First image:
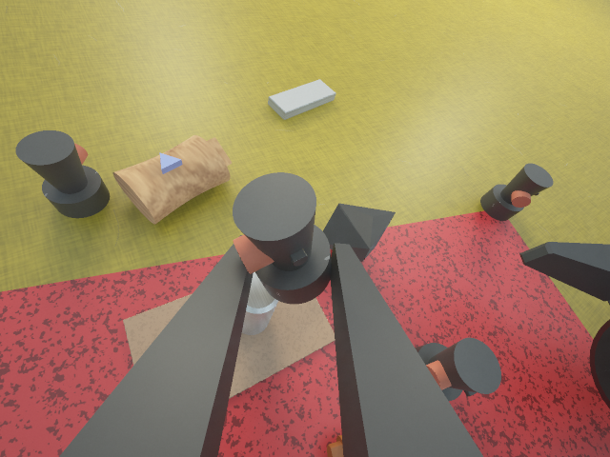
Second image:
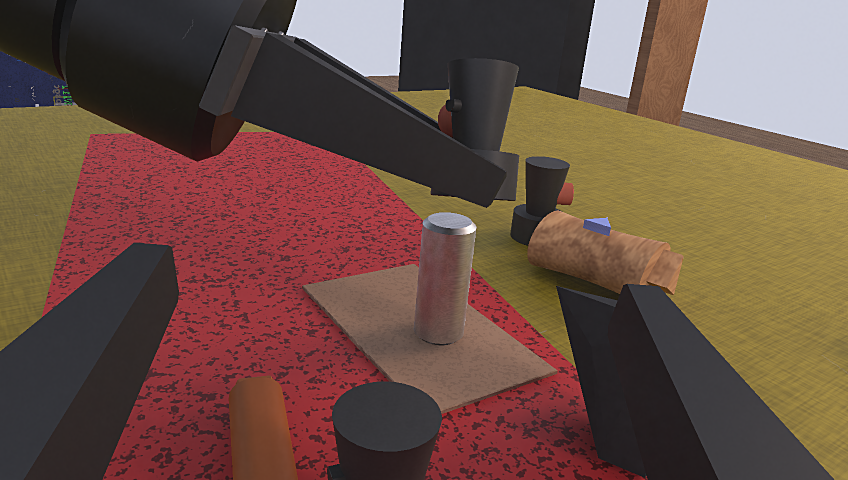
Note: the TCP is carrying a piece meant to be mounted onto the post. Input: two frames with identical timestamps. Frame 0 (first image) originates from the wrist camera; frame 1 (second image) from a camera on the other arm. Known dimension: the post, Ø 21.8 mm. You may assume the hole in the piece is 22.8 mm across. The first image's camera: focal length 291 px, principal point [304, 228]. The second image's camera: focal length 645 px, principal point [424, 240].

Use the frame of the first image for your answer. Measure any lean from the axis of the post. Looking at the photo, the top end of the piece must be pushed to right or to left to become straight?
right
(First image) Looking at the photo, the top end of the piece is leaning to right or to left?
left
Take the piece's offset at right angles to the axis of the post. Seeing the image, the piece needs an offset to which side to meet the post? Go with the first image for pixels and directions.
The left
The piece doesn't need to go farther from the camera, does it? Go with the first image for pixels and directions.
No, it doesn't.
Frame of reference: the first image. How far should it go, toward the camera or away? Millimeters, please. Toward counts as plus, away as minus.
+9.2 mm
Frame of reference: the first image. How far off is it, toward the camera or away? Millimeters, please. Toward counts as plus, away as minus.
-9.2 mm
